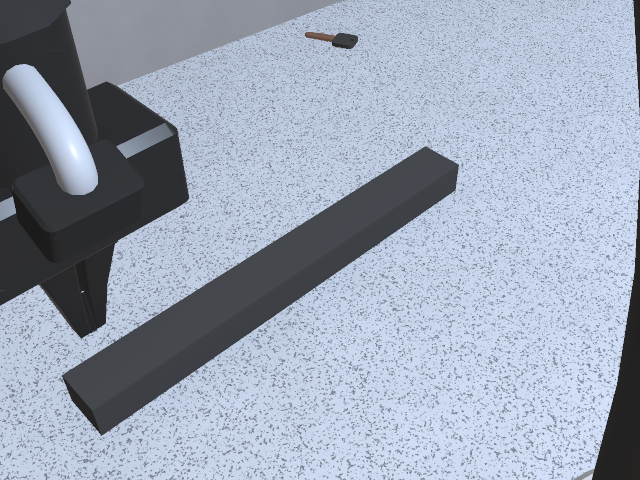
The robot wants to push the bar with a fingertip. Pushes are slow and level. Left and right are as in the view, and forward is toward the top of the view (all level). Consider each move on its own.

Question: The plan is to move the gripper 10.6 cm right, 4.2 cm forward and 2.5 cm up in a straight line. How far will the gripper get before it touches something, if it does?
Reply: All the way

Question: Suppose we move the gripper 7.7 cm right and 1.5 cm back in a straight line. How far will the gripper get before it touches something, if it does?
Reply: About 2.2 cm
